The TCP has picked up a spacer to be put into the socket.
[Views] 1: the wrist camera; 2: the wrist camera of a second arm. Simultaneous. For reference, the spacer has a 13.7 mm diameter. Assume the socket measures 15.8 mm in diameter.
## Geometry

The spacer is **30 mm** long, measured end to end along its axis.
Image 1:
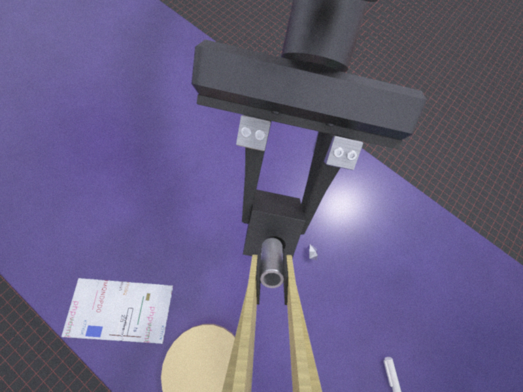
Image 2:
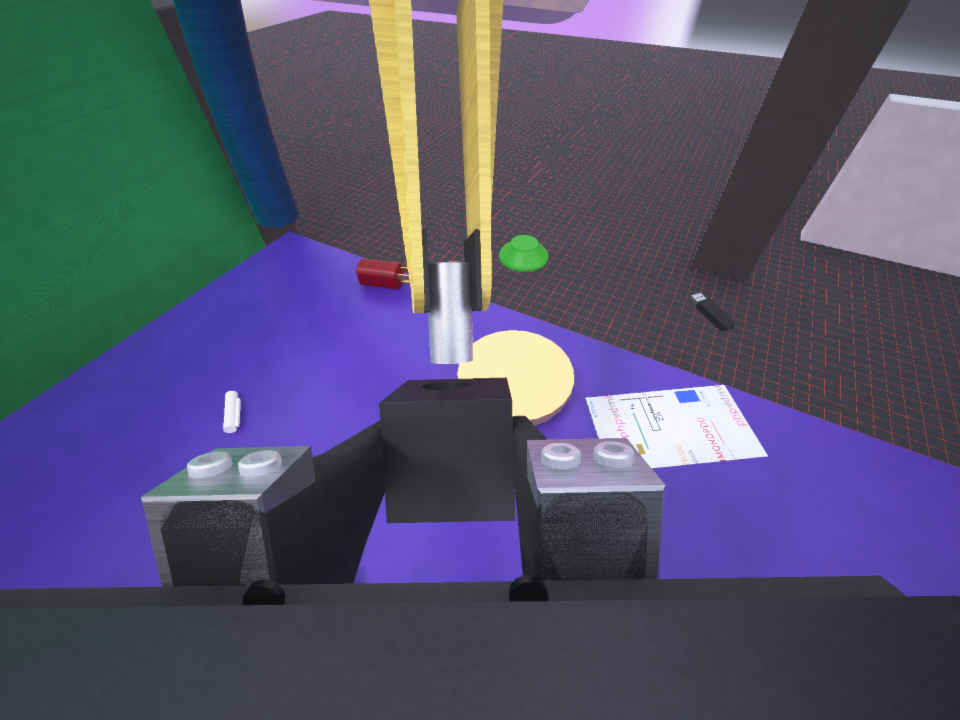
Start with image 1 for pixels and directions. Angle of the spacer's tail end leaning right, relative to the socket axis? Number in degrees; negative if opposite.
+0.2
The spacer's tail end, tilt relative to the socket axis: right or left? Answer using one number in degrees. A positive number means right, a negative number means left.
+0.2
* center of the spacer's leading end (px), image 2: (452, 360)
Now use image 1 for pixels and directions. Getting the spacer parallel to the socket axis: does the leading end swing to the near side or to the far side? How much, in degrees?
near side, 1.3°
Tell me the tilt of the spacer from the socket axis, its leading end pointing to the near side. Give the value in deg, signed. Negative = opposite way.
-1.3
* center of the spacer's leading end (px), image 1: (271, 246)
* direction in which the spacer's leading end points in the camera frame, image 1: [0.04, -0.41, 0.91]
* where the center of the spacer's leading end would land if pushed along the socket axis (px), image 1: (271, 238)
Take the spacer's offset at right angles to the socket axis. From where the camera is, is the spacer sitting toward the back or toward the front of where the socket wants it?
front
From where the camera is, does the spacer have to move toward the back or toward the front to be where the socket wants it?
back
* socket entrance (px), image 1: (274, 245)
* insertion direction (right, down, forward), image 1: [0.04, -0.43, 0.90]
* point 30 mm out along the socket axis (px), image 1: (275, 276)
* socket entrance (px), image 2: (445, 385)
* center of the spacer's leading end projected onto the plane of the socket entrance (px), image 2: (453, 387)
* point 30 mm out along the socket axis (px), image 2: (441, 294)
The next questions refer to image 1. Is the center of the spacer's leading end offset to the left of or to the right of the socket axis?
left
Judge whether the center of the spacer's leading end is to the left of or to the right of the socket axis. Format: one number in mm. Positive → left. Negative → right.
+1.9
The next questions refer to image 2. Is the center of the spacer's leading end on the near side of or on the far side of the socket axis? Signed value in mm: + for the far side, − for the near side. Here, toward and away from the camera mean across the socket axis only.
-5.4
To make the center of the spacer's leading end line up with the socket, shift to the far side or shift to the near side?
far side
